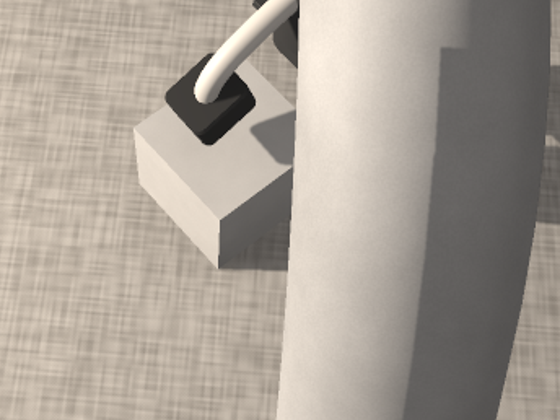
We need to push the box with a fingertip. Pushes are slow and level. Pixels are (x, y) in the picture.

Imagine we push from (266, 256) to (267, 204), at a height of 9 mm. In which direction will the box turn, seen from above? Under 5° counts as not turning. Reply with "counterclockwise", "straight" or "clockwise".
counterclockwise
